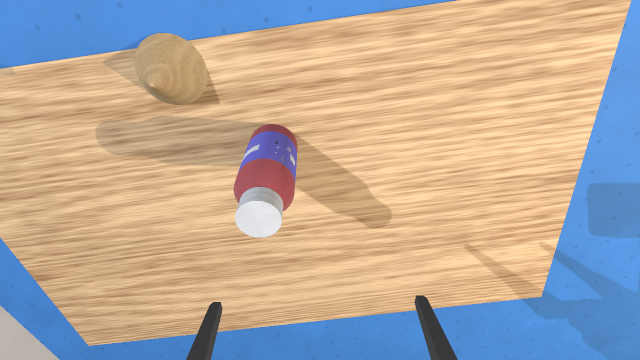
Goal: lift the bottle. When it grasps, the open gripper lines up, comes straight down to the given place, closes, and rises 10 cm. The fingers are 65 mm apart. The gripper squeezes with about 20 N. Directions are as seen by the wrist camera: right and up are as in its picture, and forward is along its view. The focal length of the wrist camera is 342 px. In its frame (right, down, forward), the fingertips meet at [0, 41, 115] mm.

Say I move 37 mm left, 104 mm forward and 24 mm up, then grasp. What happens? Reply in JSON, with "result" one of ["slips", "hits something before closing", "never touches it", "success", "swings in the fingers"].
{"result": "success"}
